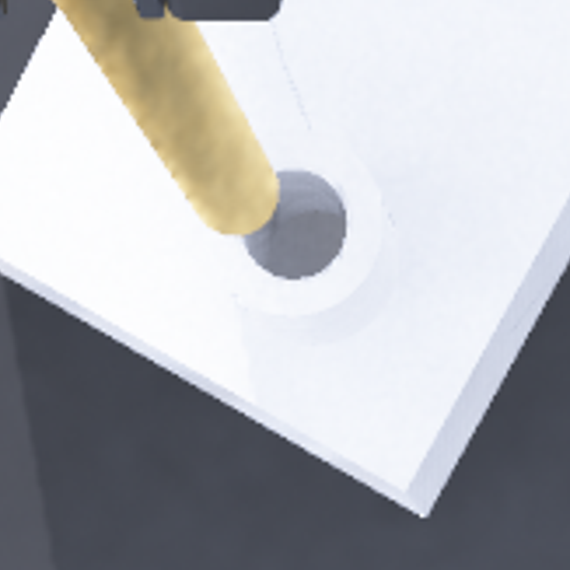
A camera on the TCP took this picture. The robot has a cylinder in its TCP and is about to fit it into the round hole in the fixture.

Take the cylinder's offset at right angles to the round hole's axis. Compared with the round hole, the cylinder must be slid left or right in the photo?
Right
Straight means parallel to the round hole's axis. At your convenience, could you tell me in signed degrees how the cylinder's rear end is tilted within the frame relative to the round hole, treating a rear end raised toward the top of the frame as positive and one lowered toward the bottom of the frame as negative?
+2.5°
